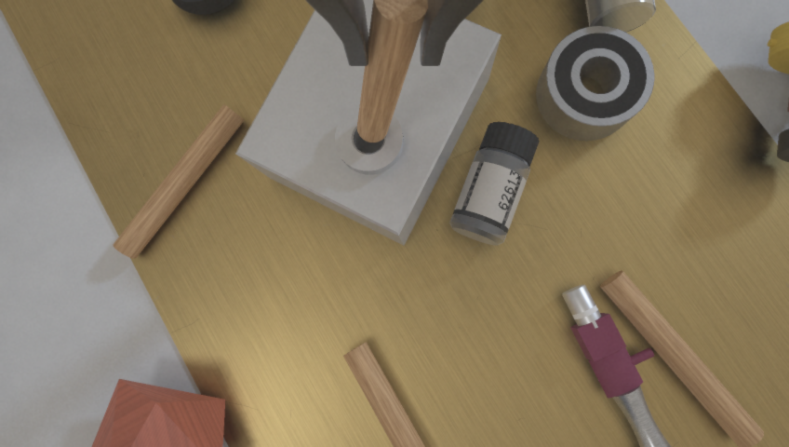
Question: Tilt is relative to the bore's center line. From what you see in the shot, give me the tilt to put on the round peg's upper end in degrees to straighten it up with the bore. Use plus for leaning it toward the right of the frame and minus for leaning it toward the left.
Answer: -10.0°
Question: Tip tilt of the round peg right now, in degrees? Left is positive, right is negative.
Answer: +10.0°
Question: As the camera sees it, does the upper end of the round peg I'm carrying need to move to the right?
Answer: No
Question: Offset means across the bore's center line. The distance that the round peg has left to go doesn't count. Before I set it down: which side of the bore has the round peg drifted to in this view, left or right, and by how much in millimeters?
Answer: Right, 2.8 millimeters
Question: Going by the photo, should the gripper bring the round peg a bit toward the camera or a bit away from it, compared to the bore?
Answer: A bit toward the camera, 2.2 mm.
